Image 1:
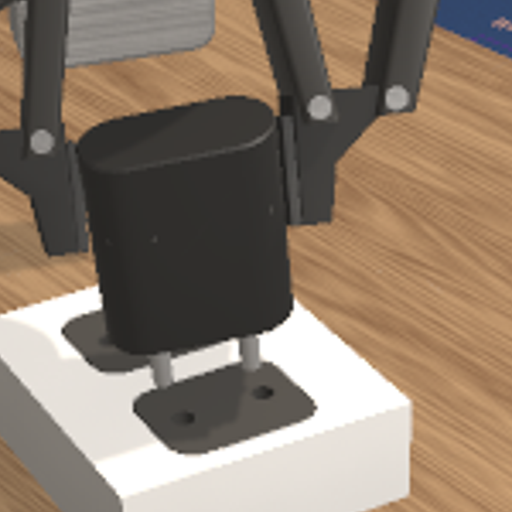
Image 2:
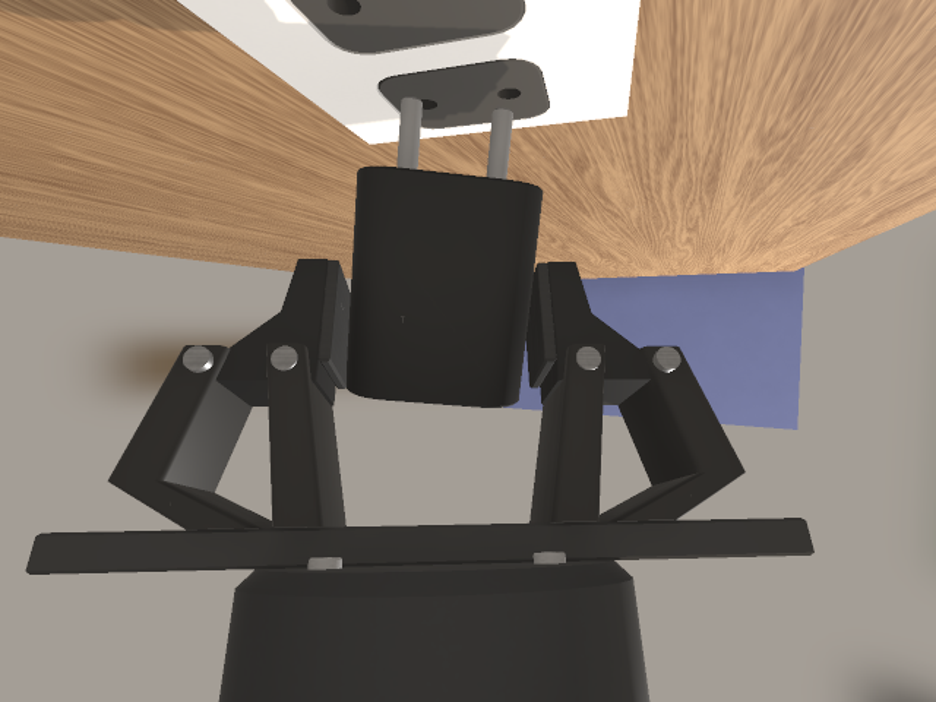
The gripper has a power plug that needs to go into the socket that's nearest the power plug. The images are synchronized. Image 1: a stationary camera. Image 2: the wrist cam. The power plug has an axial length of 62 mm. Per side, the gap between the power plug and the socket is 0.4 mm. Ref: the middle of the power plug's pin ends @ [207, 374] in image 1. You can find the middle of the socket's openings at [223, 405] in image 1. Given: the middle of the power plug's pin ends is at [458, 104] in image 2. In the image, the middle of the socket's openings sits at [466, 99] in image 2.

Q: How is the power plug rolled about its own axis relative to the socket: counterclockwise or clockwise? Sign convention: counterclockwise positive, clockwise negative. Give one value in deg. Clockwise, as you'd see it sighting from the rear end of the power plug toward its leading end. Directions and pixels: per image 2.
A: -19
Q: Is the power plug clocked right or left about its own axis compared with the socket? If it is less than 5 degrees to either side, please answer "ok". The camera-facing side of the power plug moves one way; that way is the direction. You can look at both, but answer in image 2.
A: right
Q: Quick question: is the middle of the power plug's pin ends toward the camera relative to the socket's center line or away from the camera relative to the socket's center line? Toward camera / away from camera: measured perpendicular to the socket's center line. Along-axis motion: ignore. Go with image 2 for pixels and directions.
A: toward
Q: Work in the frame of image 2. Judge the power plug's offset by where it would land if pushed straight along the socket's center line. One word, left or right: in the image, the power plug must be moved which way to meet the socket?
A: right
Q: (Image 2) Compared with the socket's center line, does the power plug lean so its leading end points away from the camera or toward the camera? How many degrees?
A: 6 degrees toward
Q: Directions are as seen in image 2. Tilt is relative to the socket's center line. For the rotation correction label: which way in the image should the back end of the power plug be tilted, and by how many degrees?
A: Right, 6°
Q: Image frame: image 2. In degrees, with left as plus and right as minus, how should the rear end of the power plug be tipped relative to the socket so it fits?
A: -6°
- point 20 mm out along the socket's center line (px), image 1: [220, 325]
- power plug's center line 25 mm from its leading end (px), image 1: [195, 281]
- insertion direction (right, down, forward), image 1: [0.09, 0.81, 0.58]
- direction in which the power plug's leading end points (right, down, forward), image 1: [0.17, 0.72, 0.67]
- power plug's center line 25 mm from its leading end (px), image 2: [447, 228]
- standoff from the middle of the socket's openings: 4.0 mm
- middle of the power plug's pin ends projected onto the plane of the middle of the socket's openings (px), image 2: [457, 84]
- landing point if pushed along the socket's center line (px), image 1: [207, 389]
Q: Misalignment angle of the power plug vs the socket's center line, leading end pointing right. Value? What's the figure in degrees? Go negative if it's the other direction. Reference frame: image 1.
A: 4
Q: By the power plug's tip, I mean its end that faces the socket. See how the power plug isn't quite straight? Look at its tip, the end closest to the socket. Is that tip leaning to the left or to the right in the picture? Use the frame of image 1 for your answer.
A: Right
